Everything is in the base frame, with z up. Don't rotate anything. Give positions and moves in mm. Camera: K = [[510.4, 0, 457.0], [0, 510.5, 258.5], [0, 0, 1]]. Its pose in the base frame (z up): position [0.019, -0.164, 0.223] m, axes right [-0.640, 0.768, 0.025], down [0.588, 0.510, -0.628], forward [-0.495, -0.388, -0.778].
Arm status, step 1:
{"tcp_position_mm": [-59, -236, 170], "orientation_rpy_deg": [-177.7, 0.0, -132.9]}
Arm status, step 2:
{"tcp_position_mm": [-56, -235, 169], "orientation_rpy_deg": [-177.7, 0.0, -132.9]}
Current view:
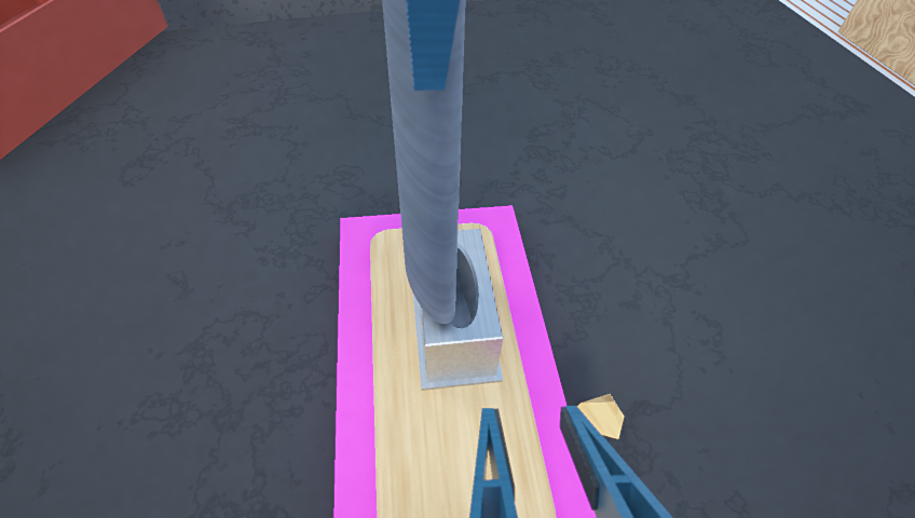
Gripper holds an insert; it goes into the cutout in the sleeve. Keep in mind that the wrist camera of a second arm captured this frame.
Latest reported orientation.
[-177.7, 0.0, -132.9]
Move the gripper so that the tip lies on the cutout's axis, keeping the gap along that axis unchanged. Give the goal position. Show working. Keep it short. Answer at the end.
Now at [-56, -235, 169]
Move by [-8, 5, 0]
x: -56 - 8 = -64
y: -235 + 5 = -230
z: 169 + 0 = 169
Answer: [-64, -230, 169]
